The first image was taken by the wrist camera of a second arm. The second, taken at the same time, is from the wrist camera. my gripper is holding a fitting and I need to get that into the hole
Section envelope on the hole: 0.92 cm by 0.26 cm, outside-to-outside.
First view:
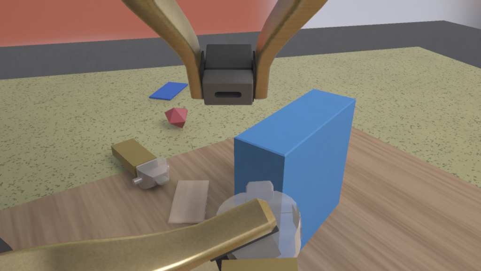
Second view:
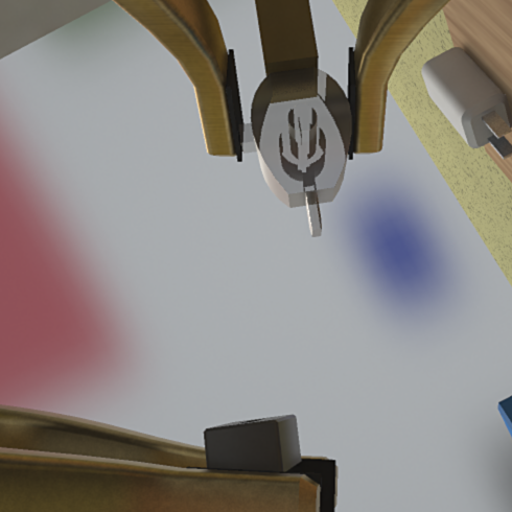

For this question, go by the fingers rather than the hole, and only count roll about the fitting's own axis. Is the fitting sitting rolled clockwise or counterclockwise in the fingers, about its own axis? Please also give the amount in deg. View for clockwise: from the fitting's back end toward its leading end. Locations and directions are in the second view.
1° counterclockwise
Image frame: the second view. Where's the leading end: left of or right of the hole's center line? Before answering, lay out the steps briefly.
Leading end at (316, 233), hole at (252, 420)
Gap along the axis ≈ 28.0 mm
Pushed straight in, it lands at (339, 407)
Its miss has a component of 88.3 px right
Scale that way ≈ 6.66 px/mm
Offset = 88.3 / 6.66 = 13.3 mm
Answer: Right
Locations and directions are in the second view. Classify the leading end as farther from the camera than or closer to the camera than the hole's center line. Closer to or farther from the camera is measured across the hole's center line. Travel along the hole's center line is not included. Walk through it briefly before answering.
The second view: leading end at (316, 233), hole at (252, 420)
The first view: leading end at (259, 182), hole at (228, 94)
Let g be the gap along the axis, d the offset away from the second view's camera, and s the offset to the right in the second view
s ≈ 13.3 mm
In the second view it looks 28.1 mm out along the axis: 1.0 g + 0.02 d = 28.1
In the first view it looks 10.8 mm across the axis (right is positive): 0.98 d + 0.21 s = 10.8
Solving: g = 27.9 mm, d = 8.2 mm
Answer: Farther
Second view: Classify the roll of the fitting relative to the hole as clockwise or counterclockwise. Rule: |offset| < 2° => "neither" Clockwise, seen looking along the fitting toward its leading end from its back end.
Counterclockwise
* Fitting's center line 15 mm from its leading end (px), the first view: (260, 225)
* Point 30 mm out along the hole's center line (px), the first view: (225, 164)
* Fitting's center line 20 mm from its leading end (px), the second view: (298, 117)
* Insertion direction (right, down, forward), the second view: [0.13, 0.97, -0.22]
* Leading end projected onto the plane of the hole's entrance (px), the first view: (256, 119)
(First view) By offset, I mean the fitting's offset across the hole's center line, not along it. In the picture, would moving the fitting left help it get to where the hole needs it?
Yes
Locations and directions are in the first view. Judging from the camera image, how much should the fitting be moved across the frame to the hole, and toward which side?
10.1 mm toward the left
